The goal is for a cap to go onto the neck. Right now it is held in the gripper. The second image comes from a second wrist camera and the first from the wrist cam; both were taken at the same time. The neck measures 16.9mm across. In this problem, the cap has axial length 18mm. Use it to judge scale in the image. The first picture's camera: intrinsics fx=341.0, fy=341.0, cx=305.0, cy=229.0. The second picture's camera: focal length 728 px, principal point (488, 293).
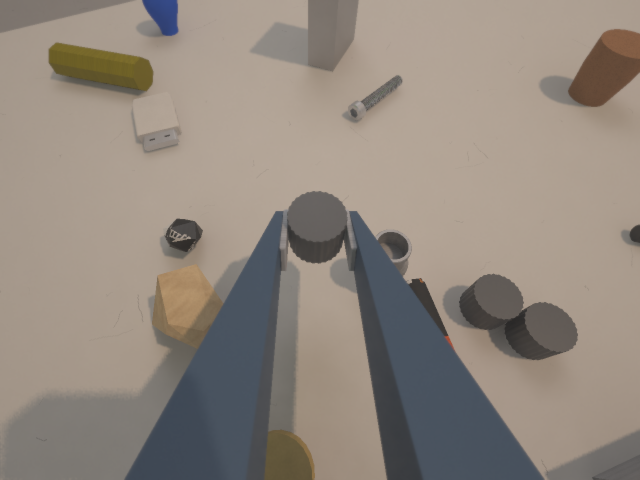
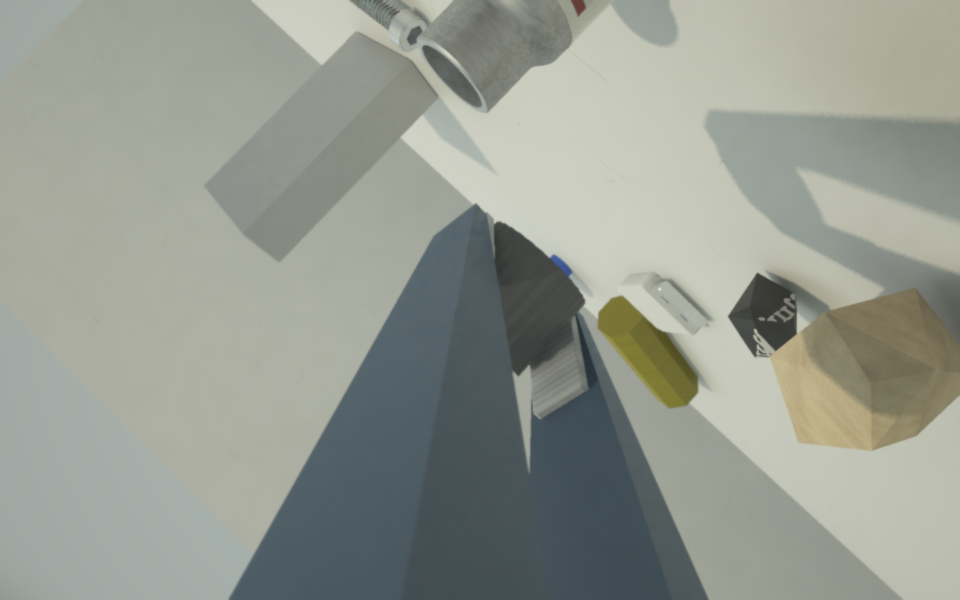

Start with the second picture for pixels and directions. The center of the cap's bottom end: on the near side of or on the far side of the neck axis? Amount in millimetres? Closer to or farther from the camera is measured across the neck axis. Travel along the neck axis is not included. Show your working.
The second picture: leading end at (540, 262), neck at (452, 77)
The first picture: leading end at (315, 239), neck at (392, 245)
Let g be the gap along the axis, d the offset away from the second picture's camera, and s the offset to the right in the second picture
s ≈ 33.6 mm
In the second picture it looks 11.6 mm out along the axis: 0.97 g + 0.23 d - 0.03 s = 11.6
In the first picture it looks -28.7 mm across the axis (right is positive): -0.72 d - 0.69 s = -28.7
Solving: g = 11.2 mm, d = 7.7 mm
Answer: 7.7 mm to the far side
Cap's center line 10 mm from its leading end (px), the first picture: (316, 226)
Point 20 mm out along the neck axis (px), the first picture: (403, 220)
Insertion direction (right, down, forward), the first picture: [0.00, 0.52, 0.86]
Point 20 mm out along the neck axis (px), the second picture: (369, 161)
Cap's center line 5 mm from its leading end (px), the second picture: (521, 282)
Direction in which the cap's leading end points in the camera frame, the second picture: [0.68, -0.73, 0.08]
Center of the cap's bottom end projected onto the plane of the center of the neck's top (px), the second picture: (581, 218)
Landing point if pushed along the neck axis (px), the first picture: (315, 251)
